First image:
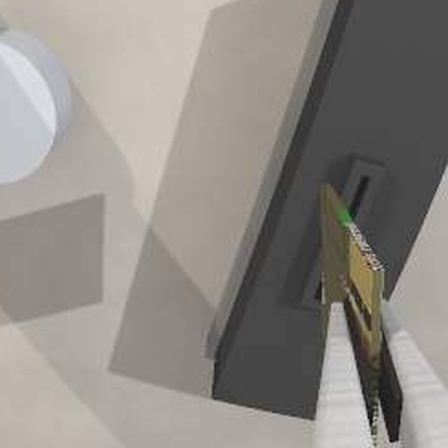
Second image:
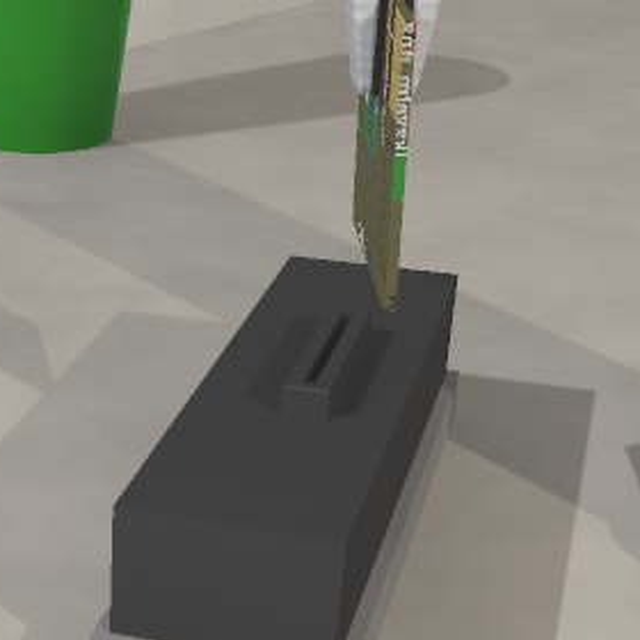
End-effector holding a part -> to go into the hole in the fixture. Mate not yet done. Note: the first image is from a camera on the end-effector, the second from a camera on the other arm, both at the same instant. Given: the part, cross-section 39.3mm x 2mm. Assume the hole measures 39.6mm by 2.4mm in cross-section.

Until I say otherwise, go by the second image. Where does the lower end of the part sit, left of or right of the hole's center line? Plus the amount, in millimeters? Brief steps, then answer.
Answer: Leading end at [372, 264], hole at [329, 345]
Gap along the axis ≈ 18.2 mm
Pushed straight in, it lands at [363, 354]
Its miss has a component of 34.9 px right
Scale that way ≈ 5.19 px/mm
Offset = 34.9 / 5.19 = 6.7 mm
So: right, 6.7 mm
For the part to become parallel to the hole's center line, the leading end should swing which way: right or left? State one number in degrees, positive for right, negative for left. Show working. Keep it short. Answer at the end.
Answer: Leading end at [372, 264]
30 mm back along its center line: [382, 110]
If it were straight, that would be at [388, 104]
The difference has a component of 5.7 px left
At about 5.65 px/mm, that's 5.7 / 5.65 = 1.0 mm
Its back end leans asin(1.0 / 30) = 2° that way, so its leading end points right
So: -2
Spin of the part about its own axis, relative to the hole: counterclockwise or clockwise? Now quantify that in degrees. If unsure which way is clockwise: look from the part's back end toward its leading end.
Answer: counterclockwise, 19 degrees
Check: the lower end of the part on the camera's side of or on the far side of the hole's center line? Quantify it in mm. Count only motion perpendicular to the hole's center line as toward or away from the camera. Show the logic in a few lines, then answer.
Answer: The second image: leading end at [372, 264], hole at [329, 345]
The first image: leading end at [325, 260], hole at [341, 241]
Let g be the gap along the axis, d the offset away from the second image's camera, and s the offset to the right in the second image
s ≈ 6.7 mm
In the second image it looks 15.7 mm out along the axis: 0.93 g + 0.36 d = 15.7
In the first image it looks 3.6 mm out along the axis: 0.49 g + 0.8 d - 0.36 s = 3.6
Solving: g = 18.3 mm, d = -3.7 mm
So: camera's side, 3.7 mm
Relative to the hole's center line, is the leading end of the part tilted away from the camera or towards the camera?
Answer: away
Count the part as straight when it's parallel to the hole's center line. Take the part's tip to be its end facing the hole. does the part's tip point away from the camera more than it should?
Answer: yes
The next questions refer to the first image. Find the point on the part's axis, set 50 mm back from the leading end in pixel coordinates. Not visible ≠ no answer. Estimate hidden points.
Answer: [371, 367]
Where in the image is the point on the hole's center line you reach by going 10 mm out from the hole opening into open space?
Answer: [345, 259]
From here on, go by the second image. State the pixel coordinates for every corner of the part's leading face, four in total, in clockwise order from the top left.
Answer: [352, 220], [362, 220], [395, 312], [383, 313]
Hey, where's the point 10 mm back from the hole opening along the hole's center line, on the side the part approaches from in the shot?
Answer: [333, 297]
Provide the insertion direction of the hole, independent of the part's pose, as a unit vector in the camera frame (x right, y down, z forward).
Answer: [-0.01, 0.88, 0.47]
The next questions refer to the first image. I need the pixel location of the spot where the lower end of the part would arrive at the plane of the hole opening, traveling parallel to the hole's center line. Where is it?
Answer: [318, 227]
